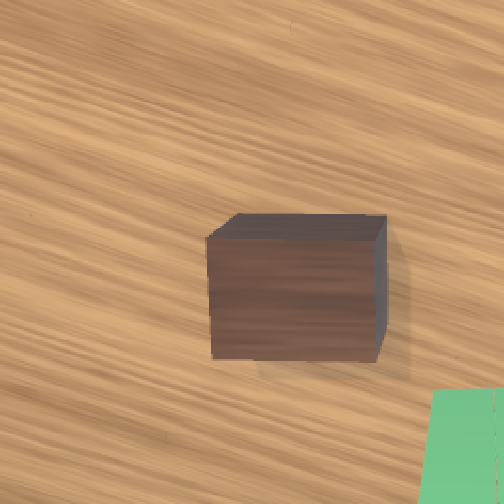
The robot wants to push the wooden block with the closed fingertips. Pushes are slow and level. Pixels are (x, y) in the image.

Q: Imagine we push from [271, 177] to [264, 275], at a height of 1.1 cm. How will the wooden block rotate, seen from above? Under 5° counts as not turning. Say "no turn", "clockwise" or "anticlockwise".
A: anticlockwise

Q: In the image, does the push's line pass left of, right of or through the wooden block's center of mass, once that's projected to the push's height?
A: Left of it

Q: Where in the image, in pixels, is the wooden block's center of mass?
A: [303, 284]

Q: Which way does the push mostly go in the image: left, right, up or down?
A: down
